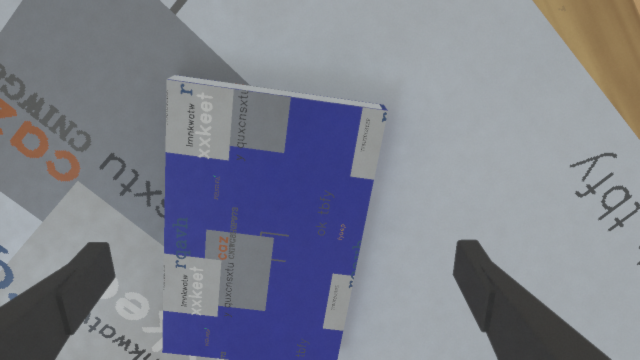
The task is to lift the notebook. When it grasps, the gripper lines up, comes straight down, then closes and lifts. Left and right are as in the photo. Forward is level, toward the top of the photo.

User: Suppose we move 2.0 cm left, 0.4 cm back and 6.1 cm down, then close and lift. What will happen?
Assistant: A finger hits the notebook on the way in.
